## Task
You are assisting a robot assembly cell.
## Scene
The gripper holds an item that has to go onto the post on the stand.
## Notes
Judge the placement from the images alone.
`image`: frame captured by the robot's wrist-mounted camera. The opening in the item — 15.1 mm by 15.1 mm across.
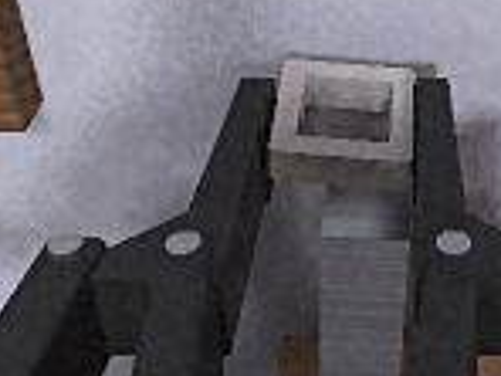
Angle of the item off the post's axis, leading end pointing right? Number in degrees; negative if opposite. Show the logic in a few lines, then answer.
Leading end at (344, 138)
10 mm back along its center line: (347, 94)
If it were straight, that would be at (345, 89)
The difference has a component of 2.3 px right
At about 6.08 px/mm, that's 2.3 / 6.08 = 0.4 mm
Its rear end leans asin(0.4 / 10) = 2° that way, so its leading end points left
So: -2

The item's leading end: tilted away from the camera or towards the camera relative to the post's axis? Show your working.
If it were straight, the item would be seen about 53° from end-on
It's seen about 46° from end-on
Its rear end leans 53 - 46 = 7° towards the camera, so its leading end points away from the camera
So: away

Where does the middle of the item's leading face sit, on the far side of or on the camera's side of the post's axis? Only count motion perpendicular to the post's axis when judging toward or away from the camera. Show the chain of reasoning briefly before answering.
Leading end at (344, 138), post at (367, 209)
Gap along the axis ≈ 8.4 mm
Pushed straight on, it lands at (343, 176)
Its miss has a component of 32.4 px away from the camera
Scale that way ≈ 3.7 px/mm
Offset = 32.4 / 3.7 = 8.8 mm
So: far side
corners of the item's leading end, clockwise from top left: (284, 88), (412, 99), (409, 192), (268, 181)
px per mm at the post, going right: 5.9
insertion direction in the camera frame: [-0.06, 0.81, 0.58]
